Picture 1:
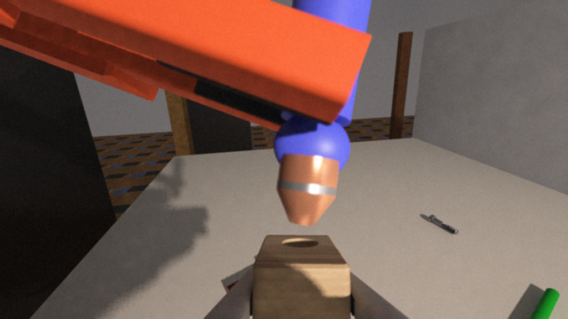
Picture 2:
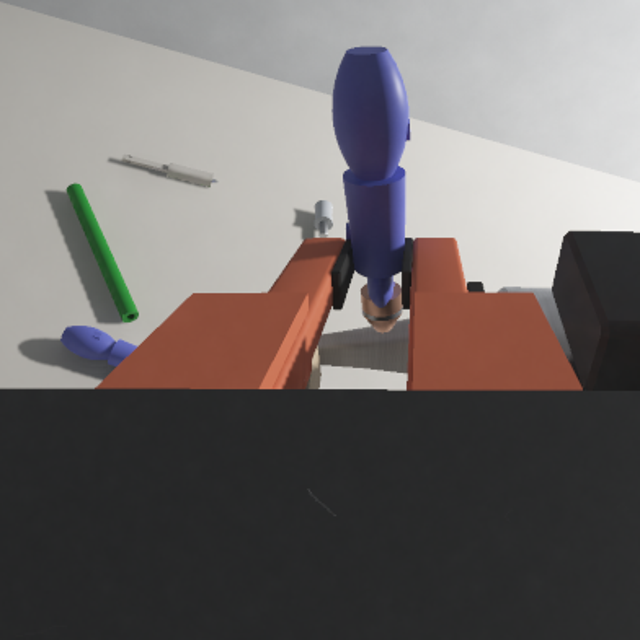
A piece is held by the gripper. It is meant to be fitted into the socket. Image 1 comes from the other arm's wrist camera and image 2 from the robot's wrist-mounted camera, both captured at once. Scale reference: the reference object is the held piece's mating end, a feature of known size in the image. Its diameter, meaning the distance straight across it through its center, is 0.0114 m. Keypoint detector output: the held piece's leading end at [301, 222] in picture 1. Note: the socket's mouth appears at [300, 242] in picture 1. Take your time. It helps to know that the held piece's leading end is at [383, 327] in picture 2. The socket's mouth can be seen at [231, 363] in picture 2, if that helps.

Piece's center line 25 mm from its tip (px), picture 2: [378, 249]

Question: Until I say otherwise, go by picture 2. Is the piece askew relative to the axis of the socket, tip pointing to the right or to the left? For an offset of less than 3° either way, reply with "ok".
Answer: ok
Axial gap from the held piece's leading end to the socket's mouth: 15.2 mm
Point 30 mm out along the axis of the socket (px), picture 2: [211, 286]

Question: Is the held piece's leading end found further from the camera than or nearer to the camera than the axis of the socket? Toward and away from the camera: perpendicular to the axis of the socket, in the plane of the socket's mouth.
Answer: Nearer

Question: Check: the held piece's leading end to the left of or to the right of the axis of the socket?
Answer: Right

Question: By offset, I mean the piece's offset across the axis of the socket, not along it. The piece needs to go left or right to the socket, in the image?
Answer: Left
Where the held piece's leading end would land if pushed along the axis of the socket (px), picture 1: [301, 305]
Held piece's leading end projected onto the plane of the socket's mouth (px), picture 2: [385, 365]

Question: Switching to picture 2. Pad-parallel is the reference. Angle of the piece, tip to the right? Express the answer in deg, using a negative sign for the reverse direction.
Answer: 1
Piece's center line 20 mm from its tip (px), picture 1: [315, 120]

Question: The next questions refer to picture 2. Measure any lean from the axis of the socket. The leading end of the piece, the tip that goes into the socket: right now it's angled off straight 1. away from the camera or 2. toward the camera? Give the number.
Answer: 2

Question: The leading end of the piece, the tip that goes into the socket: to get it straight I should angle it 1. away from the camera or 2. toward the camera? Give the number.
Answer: 1
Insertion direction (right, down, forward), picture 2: [0.04, 0.81, 0.58]
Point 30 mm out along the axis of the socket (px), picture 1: [300, 161]
